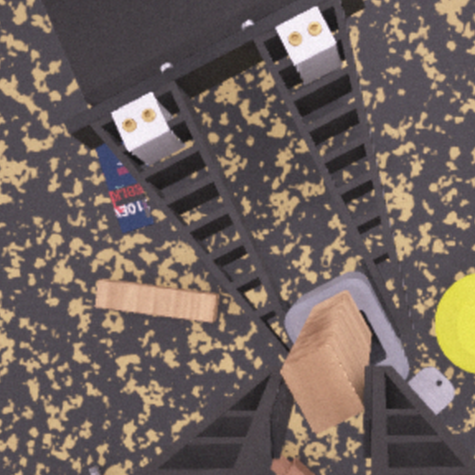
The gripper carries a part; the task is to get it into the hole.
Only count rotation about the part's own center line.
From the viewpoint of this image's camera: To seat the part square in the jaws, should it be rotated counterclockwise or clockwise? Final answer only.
clockwise

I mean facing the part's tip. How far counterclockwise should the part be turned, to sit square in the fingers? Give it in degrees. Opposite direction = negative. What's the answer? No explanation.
27

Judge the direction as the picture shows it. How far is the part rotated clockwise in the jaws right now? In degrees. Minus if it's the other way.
-27
